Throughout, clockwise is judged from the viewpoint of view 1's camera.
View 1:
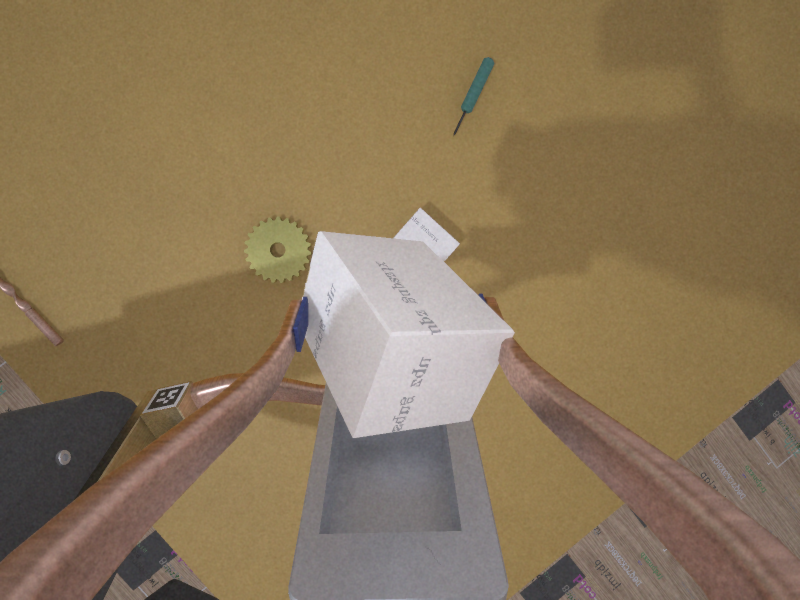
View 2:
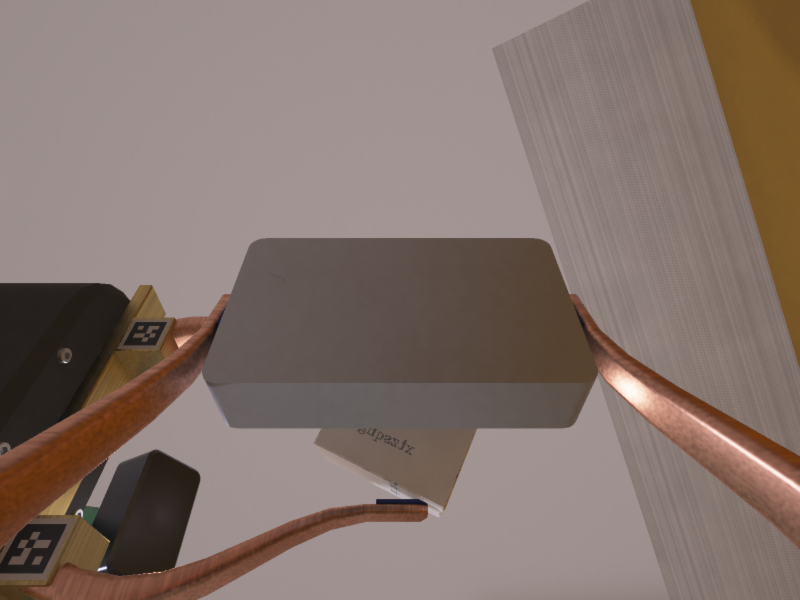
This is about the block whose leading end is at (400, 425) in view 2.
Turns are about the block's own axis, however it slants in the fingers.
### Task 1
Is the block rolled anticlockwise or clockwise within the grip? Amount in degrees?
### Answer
26° anticlockwise
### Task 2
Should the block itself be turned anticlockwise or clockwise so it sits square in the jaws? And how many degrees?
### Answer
26° clockwise
